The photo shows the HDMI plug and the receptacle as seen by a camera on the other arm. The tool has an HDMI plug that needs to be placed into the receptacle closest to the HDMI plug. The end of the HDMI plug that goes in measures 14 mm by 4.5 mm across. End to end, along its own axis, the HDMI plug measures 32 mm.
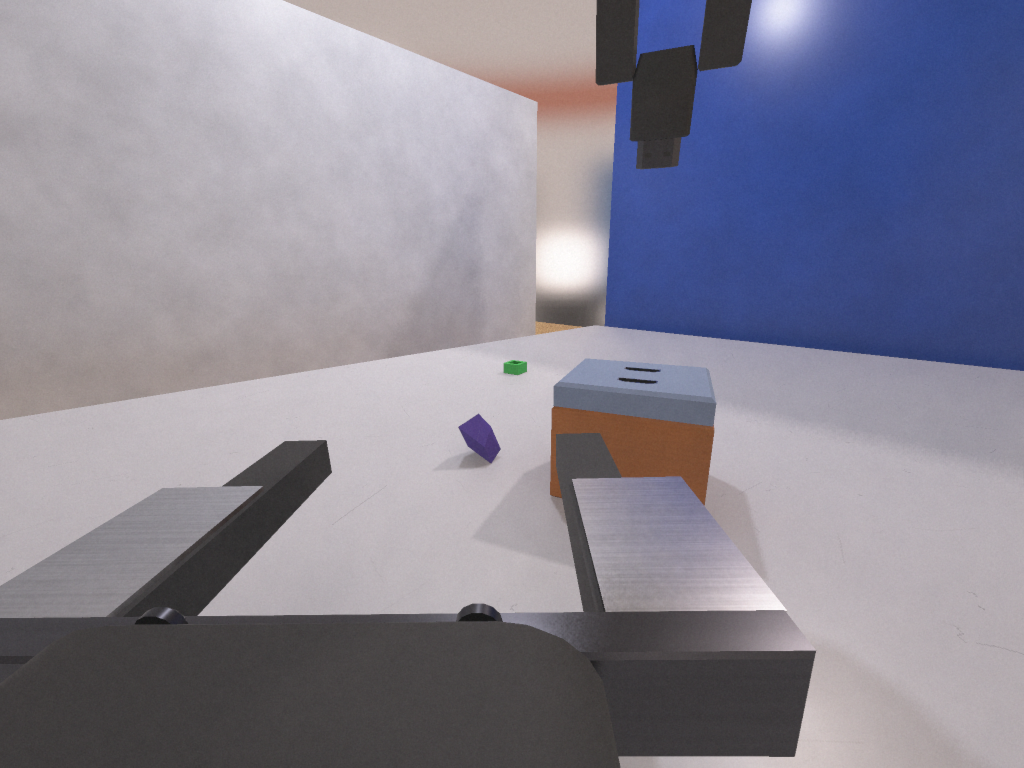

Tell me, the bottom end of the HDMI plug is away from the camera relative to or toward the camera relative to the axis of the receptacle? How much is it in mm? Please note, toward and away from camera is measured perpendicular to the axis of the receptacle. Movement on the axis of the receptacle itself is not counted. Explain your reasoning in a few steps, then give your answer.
Tip at [656, 167], receptacle at [637, 380]
Gap along the axis ≈ 78.5 mm
Pushed straight in, it lands at [640, 381]
Its miss has a component of 0.1 px toward the camera
Scale that way ≈ 0.63 px/mm
Offset = 0.1 / 0.63 = 0.2 mm
So: 0.2 mm toward
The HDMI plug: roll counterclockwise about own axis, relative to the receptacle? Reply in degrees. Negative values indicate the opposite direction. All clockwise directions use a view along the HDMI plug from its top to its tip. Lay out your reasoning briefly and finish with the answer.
Across its tip, its midline runs from [636, 168] to [678, 165]
Matched to the receptacle, that would run from [636, 168] to [678, 166]
So it's rolled about 2° counterclockwise
So: +2
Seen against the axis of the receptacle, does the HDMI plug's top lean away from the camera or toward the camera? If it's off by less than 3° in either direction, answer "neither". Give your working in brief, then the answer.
If it were straight, the HDMI plug would be seen about 102° from end-on
It's seen about 82° from end-on
Its top leans 102 - 82 = 20° toward the camera, so its tip points away from the camera
So: Toward
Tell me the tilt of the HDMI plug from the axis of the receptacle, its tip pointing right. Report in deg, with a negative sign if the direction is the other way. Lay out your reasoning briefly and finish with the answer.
Tip at [656, 167]
30 mm back along its center line: [666, 59]
If it were straight, that would be at [664, 68]
The difference has a component of 0.9 px right
At about 3.36 px/mm, that's 0.9 / 3.36 = 0.3 mm
Its top leans asin(0.3 / 30) = 1° that way, so its tip points left
So: -1
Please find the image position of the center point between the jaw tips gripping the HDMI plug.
[664, 76]
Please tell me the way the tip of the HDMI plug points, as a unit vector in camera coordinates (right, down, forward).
[0.11, 0.82, 0.56]
